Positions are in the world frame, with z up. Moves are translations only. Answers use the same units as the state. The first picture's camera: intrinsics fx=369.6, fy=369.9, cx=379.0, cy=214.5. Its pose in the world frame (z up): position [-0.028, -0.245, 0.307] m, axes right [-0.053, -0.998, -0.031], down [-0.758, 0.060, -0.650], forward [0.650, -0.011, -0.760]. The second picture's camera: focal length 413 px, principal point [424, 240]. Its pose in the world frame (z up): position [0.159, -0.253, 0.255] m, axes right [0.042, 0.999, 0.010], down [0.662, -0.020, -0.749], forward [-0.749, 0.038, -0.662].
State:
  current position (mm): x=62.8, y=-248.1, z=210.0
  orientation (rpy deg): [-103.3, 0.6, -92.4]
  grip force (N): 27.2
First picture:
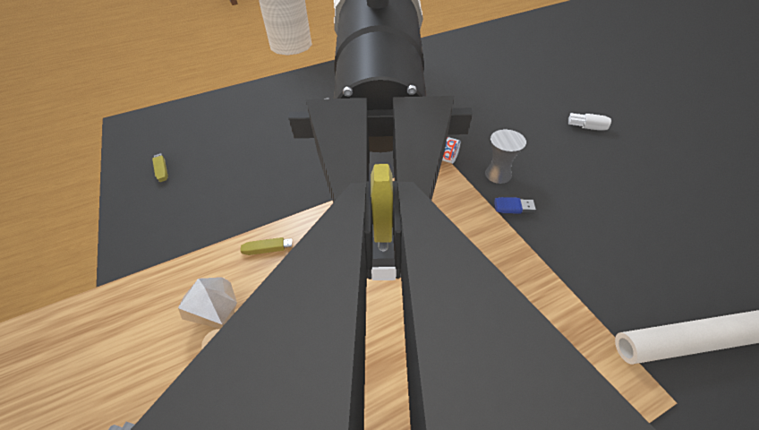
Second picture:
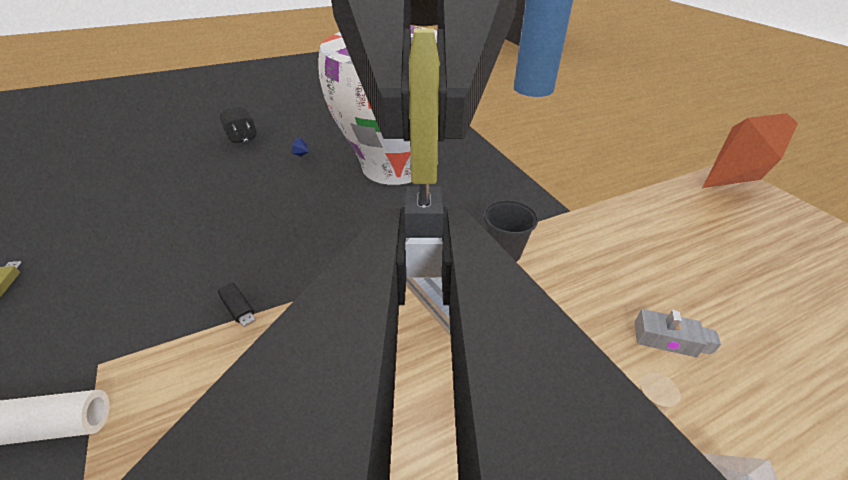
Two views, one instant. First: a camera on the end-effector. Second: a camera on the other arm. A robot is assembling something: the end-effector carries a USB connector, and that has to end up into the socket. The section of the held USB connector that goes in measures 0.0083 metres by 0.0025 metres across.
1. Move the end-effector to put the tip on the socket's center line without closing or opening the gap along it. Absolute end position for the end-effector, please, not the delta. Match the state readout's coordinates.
x=62.7, y=-248.1, z=210.0
